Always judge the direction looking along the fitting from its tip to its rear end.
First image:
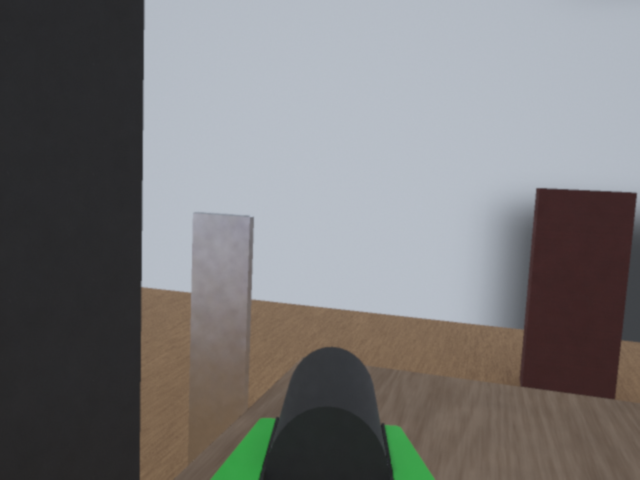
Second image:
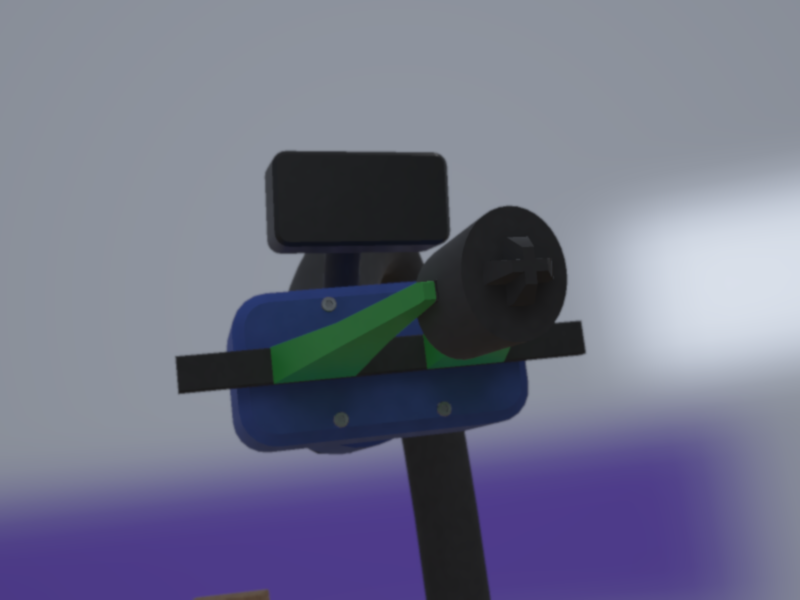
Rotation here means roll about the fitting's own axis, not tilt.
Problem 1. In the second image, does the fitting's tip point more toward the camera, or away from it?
Toward
